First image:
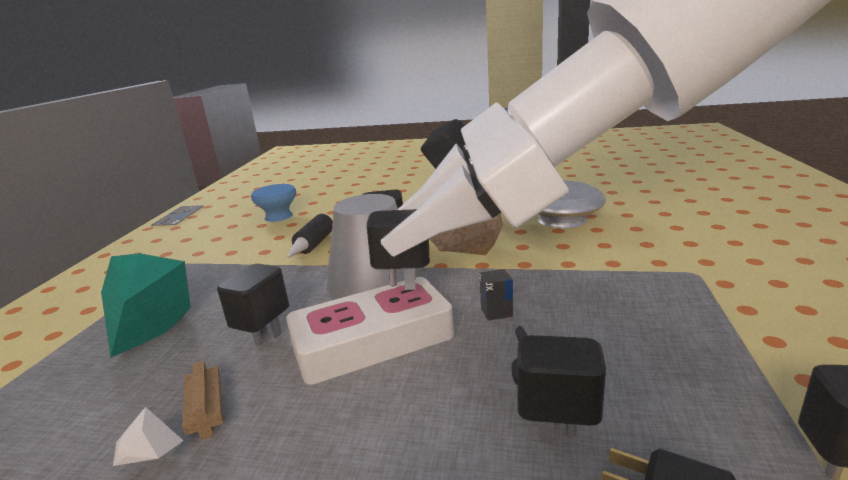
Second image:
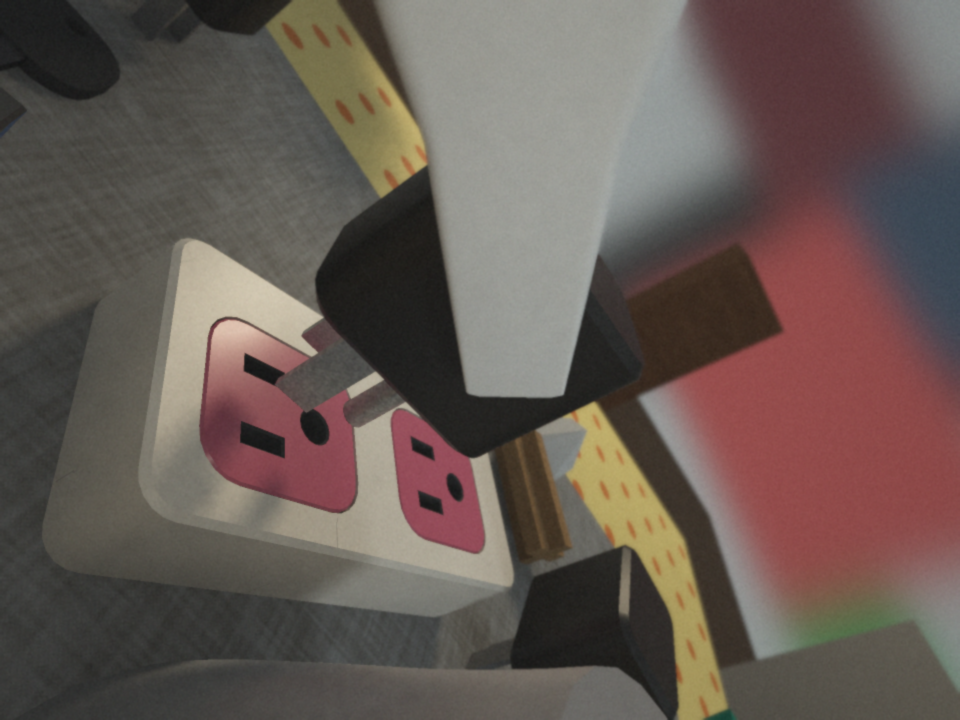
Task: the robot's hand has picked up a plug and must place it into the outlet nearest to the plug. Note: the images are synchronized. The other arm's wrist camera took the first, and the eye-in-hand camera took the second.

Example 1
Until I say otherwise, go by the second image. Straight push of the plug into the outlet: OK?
Not yet. Twist the plug 24° anticlockwise, as seen from its rear end. Then guide it straight in.

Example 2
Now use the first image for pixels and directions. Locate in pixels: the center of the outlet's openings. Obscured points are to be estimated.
(403, 297)

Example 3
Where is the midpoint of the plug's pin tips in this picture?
(402, 284)

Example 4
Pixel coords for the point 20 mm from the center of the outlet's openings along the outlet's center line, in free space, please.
(399, 269)

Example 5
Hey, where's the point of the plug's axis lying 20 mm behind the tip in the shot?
(400, 255)

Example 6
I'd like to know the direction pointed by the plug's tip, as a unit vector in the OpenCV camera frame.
[0.05, 0.92, 0.39]

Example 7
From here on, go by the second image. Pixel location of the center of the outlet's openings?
(289, 415)

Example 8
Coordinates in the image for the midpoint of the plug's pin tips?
(326, 392)

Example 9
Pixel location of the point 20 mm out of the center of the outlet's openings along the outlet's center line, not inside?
(382, 363)

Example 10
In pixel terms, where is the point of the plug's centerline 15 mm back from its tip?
(397, 349)

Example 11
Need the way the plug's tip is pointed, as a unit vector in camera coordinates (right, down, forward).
[-0.81, 0.45, 0.37]

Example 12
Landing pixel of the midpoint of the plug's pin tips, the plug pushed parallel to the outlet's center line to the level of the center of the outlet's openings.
(286, 414)

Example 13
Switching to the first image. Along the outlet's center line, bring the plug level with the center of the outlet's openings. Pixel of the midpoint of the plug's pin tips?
(403, 297)
